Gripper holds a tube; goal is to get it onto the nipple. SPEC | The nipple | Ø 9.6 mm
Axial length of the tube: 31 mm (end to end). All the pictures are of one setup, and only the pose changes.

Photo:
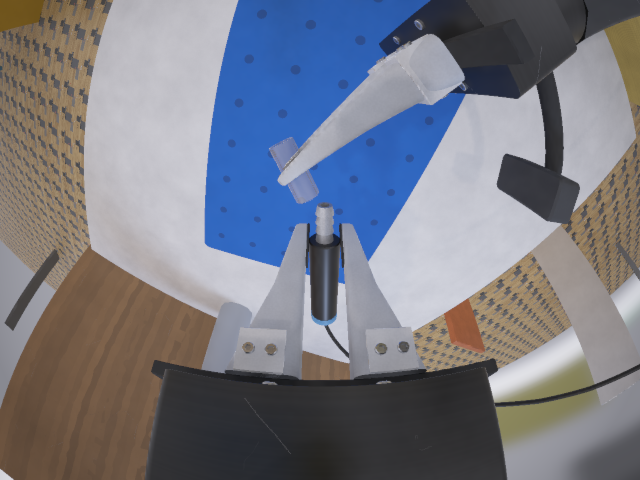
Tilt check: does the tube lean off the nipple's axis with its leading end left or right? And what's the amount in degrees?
Right, 23.8°

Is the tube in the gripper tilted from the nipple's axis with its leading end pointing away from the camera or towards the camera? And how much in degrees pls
Towards, 1.1°

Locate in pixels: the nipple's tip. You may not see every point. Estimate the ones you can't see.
(324, 205)

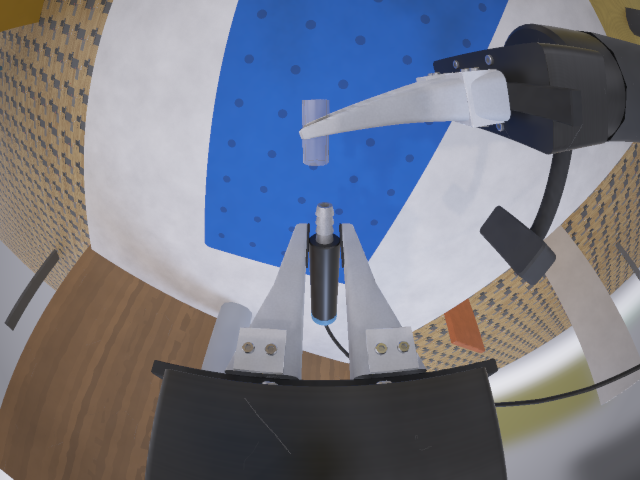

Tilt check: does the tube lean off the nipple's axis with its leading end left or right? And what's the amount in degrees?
0.0°

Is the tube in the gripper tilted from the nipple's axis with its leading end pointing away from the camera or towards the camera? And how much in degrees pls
0.0°

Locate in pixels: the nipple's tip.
(324, 205)

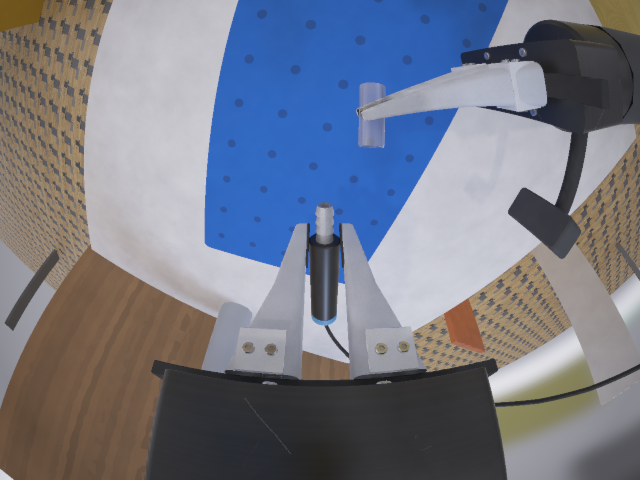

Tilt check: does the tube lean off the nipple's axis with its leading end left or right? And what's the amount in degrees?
Left, 0.2°

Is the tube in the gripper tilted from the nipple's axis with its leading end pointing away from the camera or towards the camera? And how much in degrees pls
Towards, 15.7°

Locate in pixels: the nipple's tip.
(324, 205)

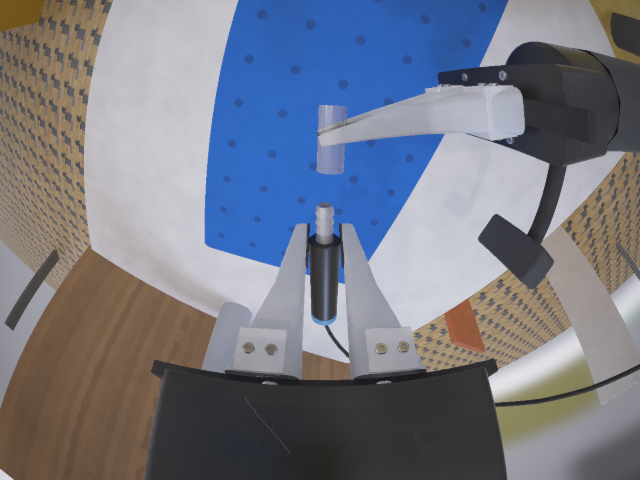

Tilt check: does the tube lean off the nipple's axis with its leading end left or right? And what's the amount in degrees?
Left, 2.0°

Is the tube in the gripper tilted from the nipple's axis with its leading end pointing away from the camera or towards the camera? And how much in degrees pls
Towards, 2.2°

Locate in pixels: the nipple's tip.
(324, 205)

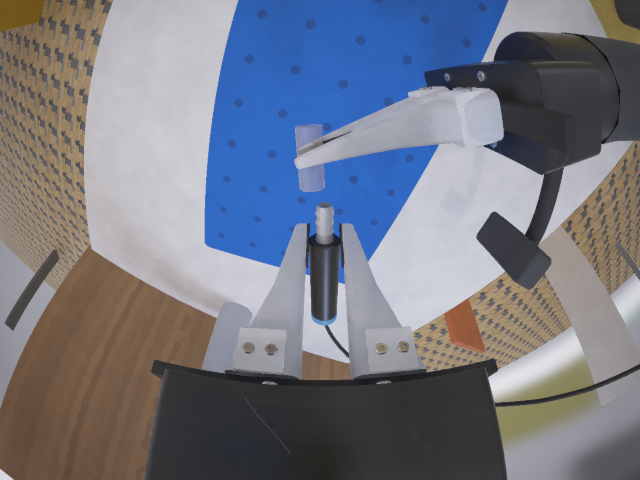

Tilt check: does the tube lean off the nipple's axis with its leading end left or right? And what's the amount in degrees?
Right, 2.6°

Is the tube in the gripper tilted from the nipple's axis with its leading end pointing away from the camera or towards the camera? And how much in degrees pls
Away, 0.1°

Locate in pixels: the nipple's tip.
(324, 205)

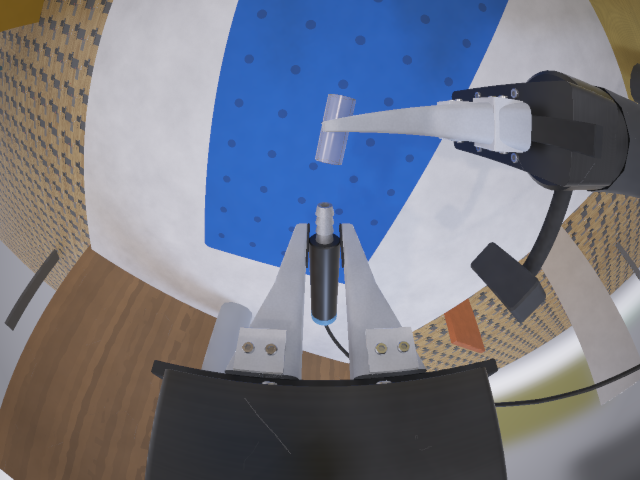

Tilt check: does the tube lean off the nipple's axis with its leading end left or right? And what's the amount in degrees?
Left, 11.1°

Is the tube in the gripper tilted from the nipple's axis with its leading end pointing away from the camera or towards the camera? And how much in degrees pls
Towards, 6.0°

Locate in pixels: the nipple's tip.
(324, 205)

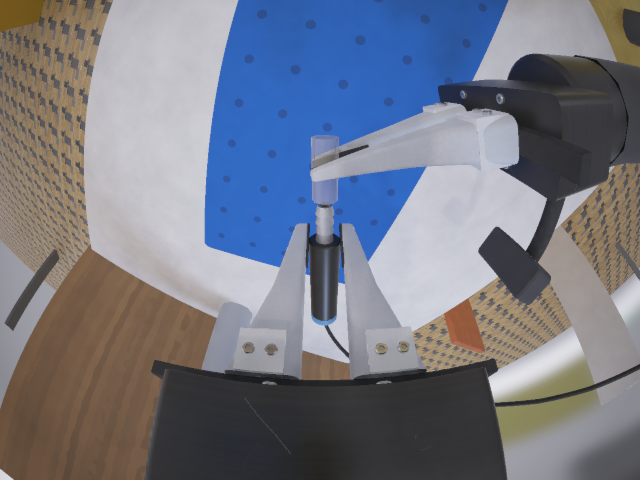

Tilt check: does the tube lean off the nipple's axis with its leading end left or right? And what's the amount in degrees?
0.0°

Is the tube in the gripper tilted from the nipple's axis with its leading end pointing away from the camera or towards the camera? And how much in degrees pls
0.0°

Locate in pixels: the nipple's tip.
(324, 205)

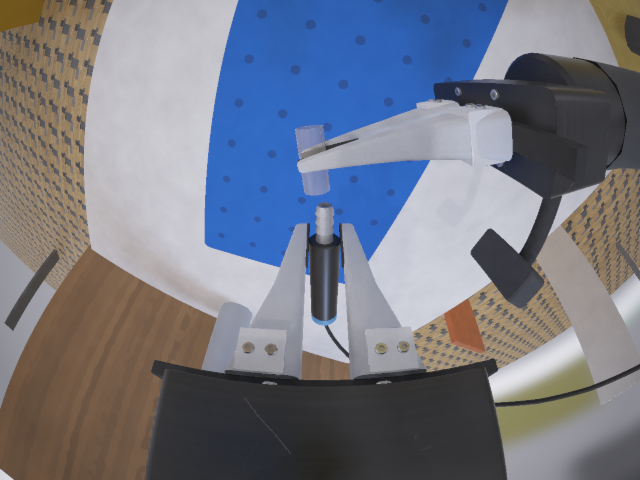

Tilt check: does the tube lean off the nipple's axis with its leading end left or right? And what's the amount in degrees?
Right, 6.3°

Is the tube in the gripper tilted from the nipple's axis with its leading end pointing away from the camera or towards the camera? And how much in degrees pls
Away, 0.4°

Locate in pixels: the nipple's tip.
(324, 205)
